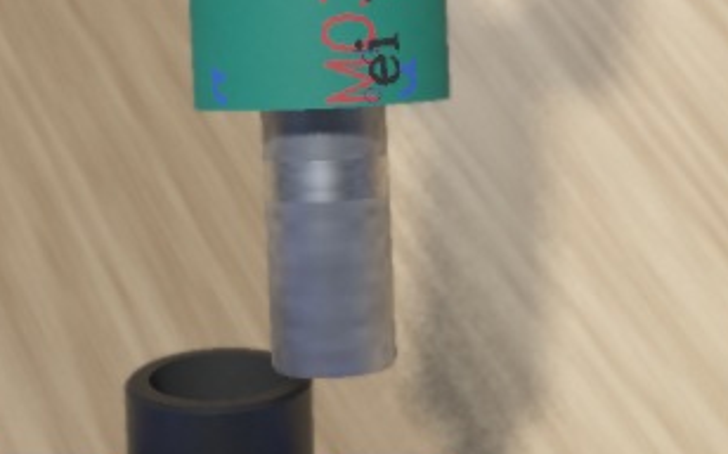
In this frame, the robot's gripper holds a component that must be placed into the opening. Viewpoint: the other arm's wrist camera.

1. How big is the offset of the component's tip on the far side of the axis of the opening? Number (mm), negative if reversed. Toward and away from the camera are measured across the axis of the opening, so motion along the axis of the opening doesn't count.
-3.0

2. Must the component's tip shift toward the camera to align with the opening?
no

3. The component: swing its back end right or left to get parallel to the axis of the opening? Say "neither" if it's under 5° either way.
neither

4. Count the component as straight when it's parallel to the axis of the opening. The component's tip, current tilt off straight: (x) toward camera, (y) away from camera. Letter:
x

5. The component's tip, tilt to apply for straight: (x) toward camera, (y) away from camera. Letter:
y
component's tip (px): (334, 366)
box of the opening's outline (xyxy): [148, 353, 289, 400]
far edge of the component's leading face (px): (332, 355)
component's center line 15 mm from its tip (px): (325, 163)
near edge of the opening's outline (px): (217, 400)
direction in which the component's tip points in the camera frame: [0.04, 1.00, 0.05]
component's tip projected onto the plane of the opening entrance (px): (335, 384)
